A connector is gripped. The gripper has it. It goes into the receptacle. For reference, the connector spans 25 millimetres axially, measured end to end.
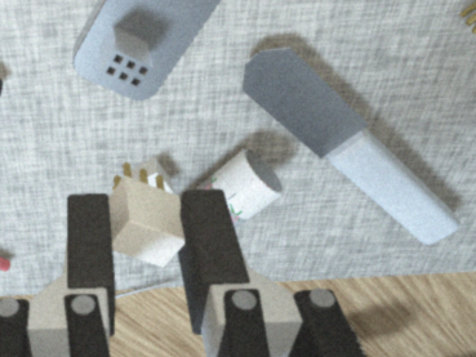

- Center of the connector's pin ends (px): (137, 177)
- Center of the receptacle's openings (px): (127, 71)
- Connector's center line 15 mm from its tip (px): (143, 216)
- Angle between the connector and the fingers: 0.0°
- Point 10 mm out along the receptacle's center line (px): (129, 85)
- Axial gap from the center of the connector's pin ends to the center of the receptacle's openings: 59.8 mm
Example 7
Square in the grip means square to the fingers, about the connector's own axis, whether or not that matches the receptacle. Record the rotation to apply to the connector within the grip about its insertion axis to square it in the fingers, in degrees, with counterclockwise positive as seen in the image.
+28.3°
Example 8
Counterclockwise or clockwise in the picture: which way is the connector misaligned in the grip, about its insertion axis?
clockwise
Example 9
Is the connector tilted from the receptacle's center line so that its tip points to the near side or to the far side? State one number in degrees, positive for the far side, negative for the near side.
-1.4
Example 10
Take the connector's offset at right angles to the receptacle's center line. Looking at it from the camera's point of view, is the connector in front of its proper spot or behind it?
front
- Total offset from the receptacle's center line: 2.3 mm
